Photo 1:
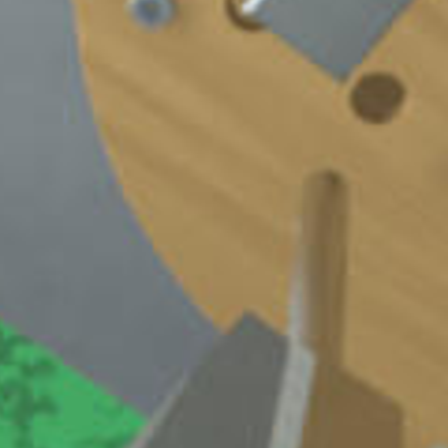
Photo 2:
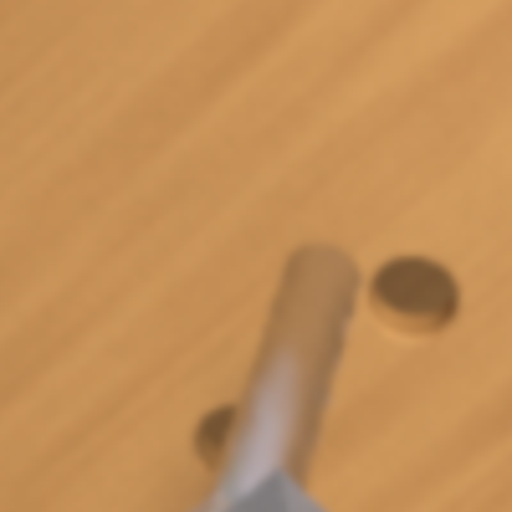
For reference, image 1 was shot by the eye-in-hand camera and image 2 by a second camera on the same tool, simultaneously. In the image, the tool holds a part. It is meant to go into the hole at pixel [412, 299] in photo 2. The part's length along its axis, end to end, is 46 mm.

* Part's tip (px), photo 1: (324, 191)
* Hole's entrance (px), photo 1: (379, 99)
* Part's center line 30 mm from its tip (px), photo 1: (311, 403)
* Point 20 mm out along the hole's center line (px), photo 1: (371, 200)
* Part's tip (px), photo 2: (321, 277)
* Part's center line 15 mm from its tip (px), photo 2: (278, 420)
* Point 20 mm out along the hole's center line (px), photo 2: (389, 477)
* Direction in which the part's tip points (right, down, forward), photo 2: [0.13, -0.29, 0.95]
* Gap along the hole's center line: 8.3 mm
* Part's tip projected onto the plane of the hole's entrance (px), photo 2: (334, 214)
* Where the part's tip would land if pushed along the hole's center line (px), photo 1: (330, 150)
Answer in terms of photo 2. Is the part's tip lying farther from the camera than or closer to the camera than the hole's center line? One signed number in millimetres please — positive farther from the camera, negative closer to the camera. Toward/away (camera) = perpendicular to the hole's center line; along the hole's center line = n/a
-4.7
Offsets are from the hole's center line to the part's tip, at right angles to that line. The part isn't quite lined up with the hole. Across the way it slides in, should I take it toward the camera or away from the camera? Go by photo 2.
away
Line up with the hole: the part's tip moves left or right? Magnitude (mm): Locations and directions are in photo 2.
Right, 5.5 mm
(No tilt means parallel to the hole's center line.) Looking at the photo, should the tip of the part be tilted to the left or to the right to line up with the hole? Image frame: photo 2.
To the left.
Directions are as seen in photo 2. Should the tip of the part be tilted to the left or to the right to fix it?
The tip should be tilted to the left.
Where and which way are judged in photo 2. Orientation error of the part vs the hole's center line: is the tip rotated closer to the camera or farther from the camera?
Closer
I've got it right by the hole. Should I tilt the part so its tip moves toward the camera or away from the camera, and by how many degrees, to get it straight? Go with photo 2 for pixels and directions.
Tip away from the camera, 2°
